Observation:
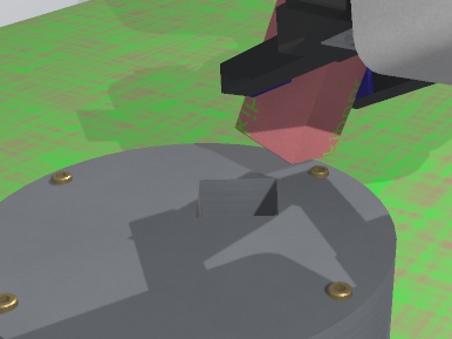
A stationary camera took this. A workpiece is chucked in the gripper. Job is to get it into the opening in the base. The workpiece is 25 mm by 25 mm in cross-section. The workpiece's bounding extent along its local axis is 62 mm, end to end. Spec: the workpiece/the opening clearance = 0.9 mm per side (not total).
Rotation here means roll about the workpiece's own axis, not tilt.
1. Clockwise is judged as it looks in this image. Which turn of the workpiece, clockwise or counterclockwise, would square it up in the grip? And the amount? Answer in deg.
21 deg clockwise

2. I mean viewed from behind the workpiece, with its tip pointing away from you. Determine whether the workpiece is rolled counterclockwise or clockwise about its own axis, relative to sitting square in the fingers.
Counterclockwise

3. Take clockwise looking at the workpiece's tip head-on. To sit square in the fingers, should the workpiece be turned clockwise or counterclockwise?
Counterclockwise
